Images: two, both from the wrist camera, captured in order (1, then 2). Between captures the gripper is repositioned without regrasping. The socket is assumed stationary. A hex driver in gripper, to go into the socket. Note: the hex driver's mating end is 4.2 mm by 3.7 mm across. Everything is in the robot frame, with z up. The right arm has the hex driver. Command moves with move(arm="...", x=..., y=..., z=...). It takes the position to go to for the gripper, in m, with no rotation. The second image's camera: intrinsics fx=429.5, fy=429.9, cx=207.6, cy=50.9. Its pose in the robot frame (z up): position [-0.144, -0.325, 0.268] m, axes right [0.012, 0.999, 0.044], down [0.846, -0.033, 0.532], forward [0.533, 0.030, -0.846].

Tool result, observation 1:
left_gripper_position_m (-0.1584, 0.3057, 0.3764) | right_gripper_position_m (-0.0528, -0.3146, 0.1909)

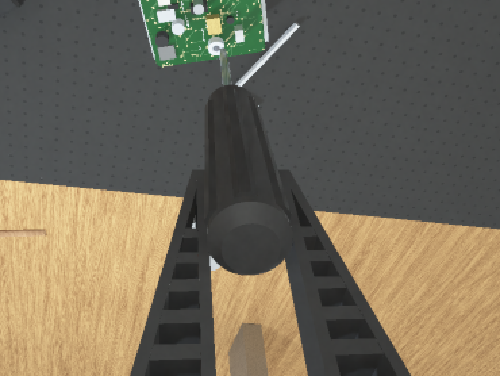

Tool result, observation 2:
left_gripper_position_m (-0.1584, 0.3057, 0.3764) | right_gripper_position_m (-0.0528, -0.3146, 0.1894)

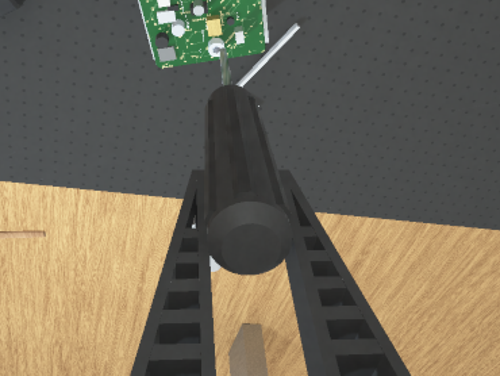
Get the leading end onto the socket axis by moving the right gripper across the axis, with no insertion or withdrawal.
move(arm="right", x=-0.0507, y=-0.3178, z=0.1894)
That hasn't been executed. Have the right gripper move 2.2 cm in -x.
move(arm="right", x=-0.0748, y=-0.3146, z=0.1894)
